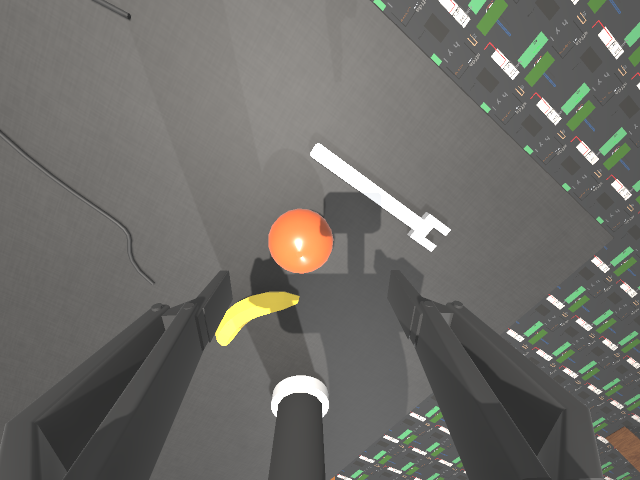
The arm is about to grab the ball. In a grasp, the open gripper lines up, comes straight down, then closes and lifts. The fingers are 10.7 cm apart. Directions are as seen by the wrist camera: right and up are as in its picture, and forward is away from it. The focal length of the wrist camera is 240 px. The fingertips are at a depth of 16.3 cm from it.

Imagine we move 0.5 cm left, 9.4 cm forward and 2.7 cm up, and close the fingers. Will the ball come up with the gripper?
Yes

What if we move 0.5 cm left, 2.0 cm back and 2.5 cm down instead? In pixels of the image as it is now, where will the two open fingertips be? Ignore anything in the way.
[210, 334] and [390, 332]

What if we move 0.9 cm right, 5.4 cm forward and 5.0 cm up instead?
[263, 217] and [382, 218]

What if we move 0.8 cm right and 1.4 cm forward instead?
[249, 281] and [394, 280]

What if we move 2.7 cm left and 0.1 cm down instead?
[190, 286] and [349, 286]

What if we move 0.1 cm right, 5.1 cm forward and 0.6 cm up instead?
[253, 267] and [373, 266]

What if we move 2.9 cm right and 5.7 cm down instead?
[273, 370] and [430, 367]

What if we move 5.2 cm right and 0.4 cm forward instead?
[308, 284] and [460, 283]

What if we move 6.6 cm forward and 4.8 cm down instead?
[257, 322] and [369, 320]
